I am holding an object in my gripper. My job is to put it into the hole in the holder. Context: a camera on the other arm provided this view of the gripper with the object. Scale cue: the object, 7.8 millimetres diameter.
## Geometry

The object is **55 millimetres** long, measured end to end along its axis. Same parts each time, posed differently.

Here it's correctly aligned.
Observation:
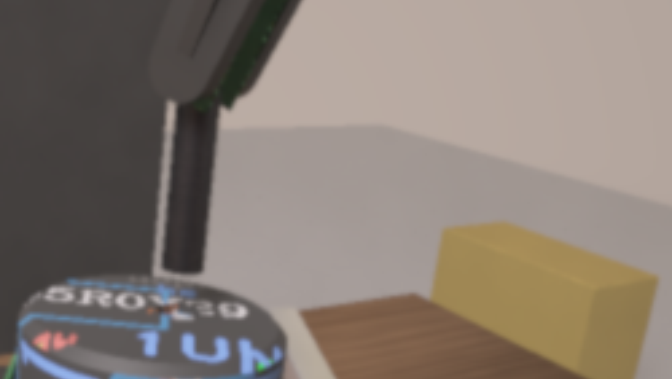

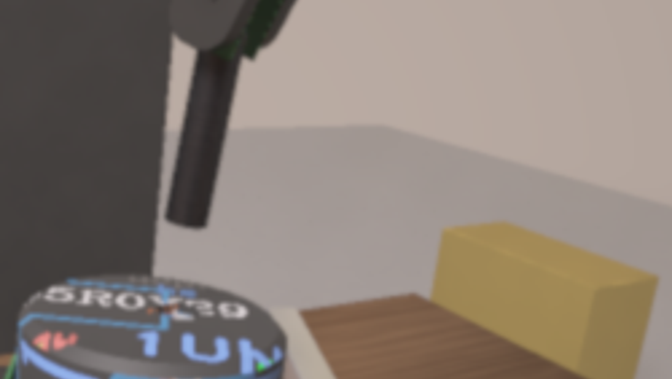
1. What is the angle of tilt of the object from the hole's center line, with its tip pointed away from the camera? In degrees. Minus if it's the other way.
3

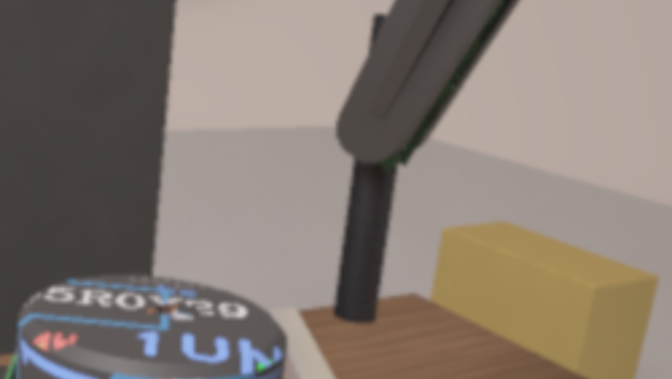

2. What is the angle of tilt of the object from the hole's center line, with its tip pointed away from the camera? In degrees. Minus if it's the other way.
0

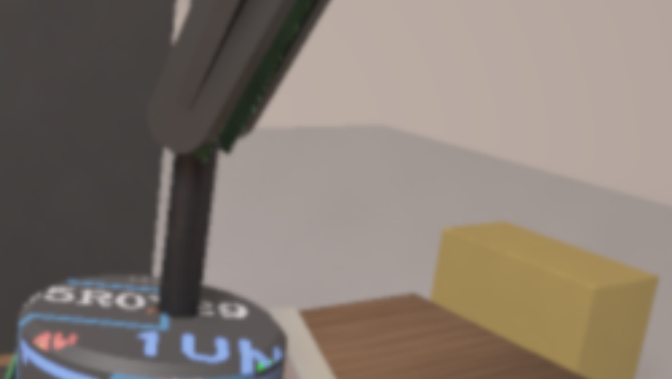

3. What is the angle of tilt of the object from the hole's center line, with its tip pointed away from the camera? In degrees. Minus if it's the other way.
3

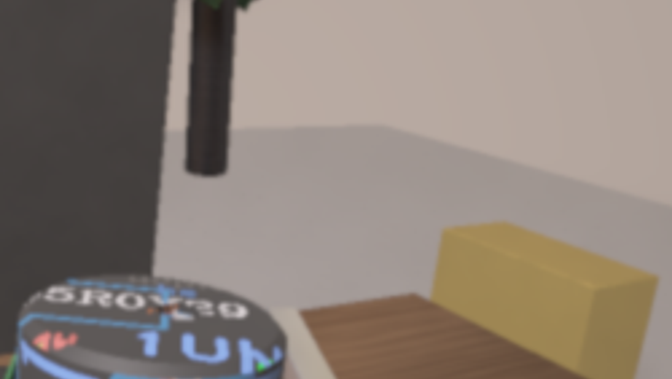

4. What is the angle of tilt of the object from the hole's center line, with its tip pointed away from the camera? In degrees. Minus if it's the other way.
8

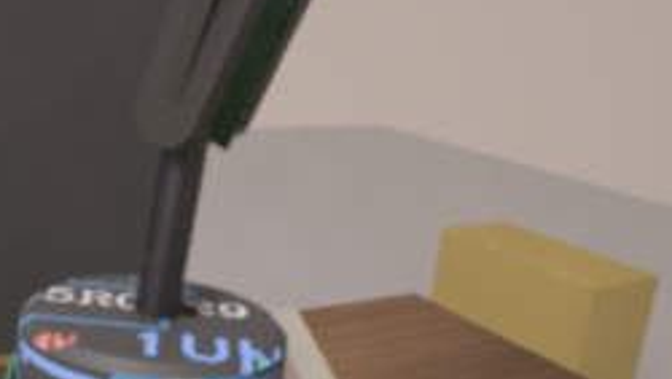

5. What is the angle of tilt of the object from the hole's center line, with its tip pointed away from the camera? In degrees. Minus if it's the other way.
-8
